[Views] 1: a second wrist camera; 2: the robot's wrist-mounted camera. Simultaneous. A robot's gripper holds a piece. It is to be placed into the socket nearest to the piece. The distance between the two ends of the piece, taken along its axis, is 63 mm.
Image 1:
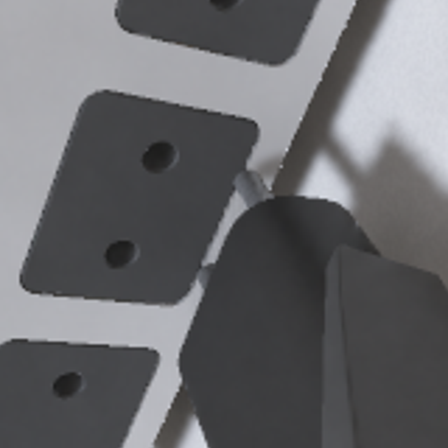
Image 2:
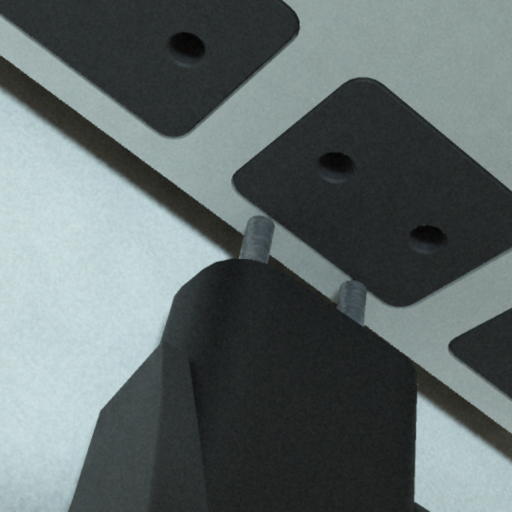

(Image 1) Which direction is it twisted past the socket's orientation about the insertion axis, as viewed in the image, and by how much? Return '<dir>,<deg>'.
counterclockwise,2
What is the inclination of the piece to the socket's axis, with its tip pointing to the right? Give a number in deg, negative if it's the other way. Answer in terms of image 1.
0
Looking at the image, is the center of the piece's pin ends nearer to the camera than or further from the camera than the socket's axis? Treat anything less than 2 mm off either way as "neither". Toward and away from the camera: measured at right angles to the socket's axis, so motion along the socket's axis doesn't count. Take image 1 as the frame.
further
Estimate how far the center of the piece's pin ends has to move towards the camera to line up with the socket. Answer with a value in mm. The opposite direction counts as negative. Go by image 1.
10.7
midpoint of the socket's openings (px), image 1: [140, 207]
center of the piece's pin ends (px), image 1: [226, 226]
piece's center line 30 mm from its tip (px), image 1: [295, 353]
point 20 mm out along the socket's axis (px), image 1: [174, 287]
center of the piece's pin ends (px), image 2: [307, 256]
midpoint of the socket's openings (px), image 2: [382, 204]
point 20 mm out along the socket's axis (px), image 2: [374, 303]
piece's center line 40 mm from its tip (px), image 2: [272, 479]
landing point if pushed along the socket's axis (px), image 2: [308, 250]
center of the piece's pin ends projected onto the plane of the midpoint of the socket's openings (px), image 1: [224, 222]
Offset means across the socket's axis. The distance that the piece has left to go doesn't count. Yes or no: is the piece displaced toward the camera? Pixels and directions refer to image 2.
No
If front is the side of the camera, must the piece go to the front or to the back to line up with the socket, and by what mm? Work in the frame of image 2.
To the front, 11.7 mm.
